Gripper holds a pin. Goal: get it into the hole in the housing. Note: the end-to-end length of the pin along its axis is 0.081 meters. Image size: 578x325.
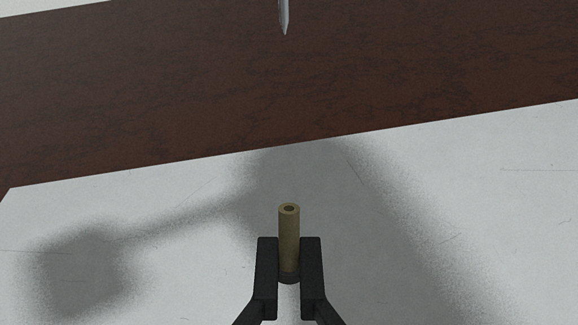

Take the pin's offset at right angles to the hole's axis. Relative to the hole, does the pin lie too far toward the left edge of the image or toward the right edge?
It lies too far toward the left edge.
